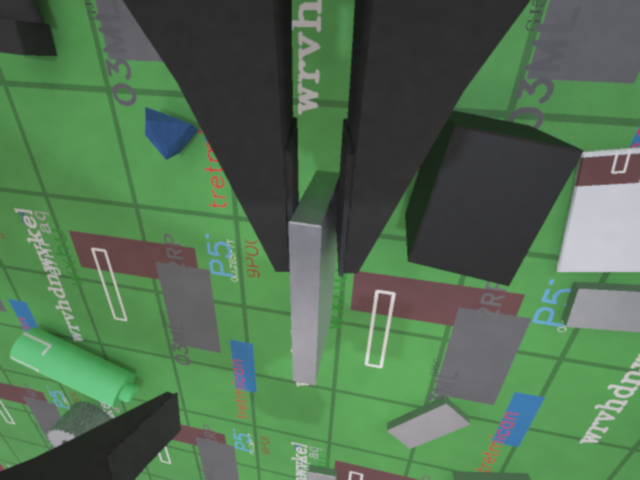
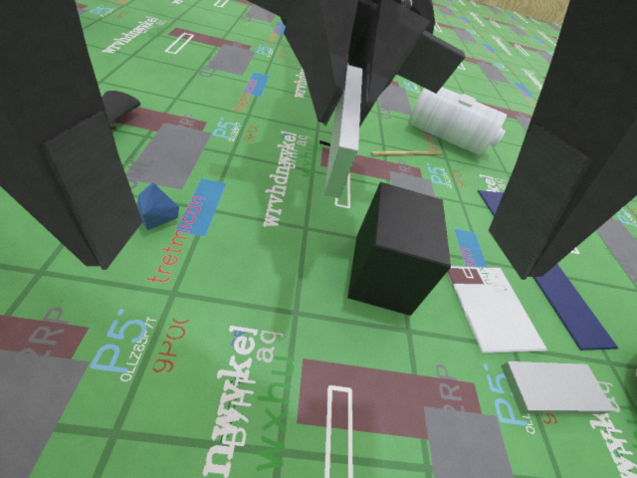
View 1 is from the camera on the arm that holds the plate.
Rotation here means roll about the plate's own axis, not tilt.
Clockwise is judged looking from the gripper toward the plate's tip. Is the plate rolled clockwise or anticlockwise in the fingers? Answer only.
clockwise

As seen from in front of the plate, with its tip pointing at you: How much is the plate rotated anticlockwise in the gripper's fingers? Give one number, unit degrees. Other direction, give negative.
11

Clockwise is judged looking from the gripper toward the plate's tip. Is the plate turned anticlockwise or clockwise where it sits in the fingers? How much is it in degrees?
clockwise, 11°
